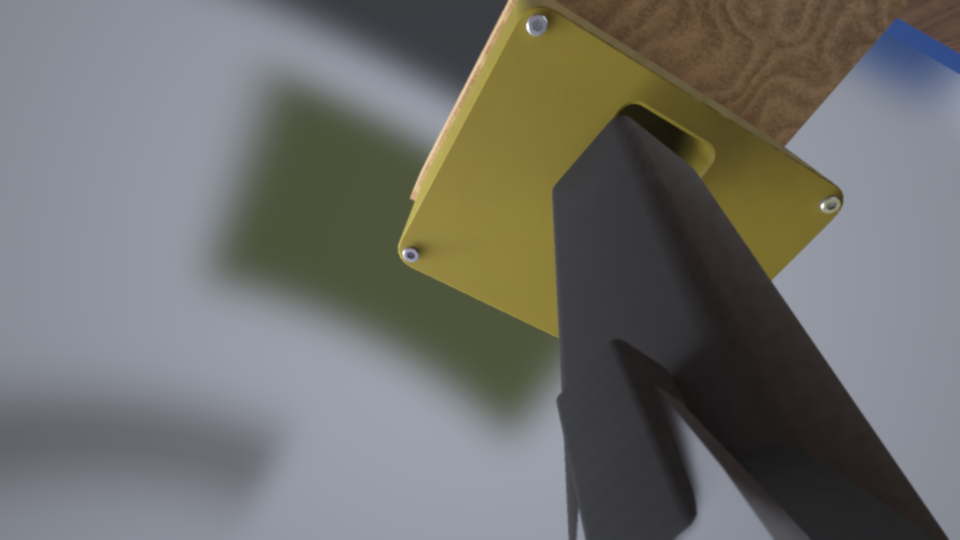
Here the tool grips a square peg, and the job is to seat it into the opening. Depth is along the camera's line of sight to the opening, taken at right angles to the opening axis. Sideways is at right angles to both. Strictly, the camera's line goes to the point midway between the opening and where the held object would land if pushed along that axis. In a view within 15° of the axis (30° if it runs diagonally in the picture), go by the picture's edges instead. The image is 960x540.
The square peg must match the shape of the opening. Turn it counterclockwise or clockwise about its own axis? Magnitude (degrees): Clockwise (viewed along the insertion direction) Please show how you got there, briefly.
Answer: Across its leading end, its midline runs from [586, 225] to [662, 143]
Matched to the opening, that would run from [591, 228] to [657, 140]
So it's rolled about 7° clockwise
Final answer: Counterclockwise, 7 deg
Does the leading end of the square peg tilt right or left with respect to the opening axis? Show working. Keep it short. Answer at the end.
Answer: Leading end at [623, 186]
50 mm back along its center line: [653, 274]
If it were straight, that would be at [663, 273]
The difference has a component of 8.9 px left
At about 4.81 px/mm, that's 8.9 / 4.81 = 1.9 mm
Its tail end leans asin(1.9 / 50) = 2° that way, so its leading end points right
Final answer: Right
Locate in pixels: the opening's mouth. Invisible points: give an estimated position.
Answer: [641, 171]
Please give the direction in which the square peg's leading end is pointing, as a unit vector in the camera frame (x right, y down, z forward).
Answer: [0.09, -0.51, 0.85]
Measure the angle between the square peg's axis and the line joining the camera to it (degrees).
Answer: 24 deg
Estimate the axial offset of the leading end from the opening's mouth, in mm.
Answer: 10.3 mm
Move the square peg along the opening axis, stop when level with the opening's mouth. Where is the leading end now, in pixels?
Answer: [617, 173]
